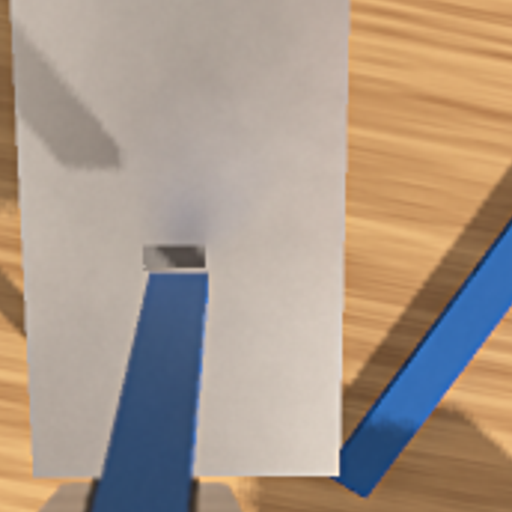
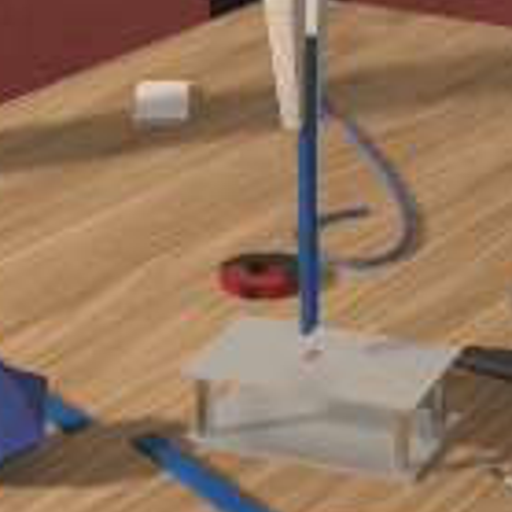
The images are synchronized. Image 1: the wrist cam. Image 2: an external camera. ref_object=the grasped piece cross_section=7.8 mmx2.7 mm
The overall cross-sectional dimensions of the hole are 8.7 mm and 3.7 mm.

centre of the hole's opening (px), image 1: (173, 258)
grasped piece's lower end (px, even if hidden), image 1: (179, 280)
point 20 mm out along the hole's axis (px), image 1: (166, 301)
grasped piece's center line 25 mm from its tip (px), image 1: (169, 341)
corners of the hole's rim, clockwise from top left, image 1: (142, 246), (205, 246), (205, 271), (142, 271)
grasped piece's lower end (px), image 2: (309, 330)
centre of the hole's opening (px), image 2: (313, 355)
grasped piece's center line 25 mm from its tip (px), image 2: (308, 251)
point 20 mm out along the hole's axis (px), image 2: (312, 293)
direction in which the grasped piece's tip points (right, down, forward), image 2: [0.02, 0.94, 0.34]
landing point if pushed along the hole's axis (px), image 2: (310, 357)
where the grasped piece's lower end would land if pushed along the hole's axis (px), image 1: (182, 262)
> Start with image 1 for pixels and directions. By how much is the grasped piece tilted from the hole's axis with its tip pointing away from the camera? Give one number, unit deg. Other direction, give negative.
0
